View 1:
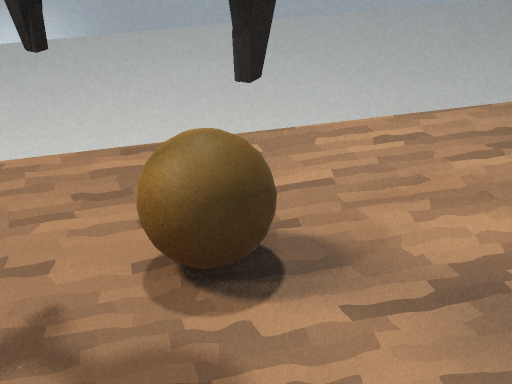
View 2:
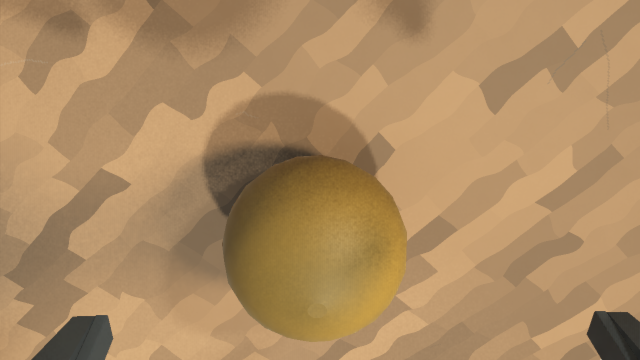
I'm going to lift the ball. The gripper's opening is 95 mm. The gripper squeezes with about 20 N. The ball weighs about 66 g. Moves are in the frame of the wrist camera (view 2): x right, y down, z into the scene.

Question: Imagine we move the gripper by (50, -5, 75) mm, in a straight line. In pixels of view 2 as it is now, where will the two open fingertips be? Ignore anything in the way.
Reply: (347, 251) and (629, 250)

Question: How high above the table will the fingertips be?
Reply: 29 mm

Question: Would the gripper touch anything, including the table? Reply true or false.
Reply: true

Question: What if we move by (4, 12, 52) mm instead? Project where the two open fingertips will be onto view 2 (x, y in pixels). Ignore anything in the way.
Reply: (192, 321) and (516, 318)

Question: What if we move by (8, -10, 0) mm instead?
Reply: (152, 272) and (629, 270)

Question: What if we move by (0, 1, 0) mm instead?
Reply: (111, 332) and (589, 328)

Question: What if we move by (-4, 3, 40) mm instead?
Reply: (151, 298) and (502, 295)
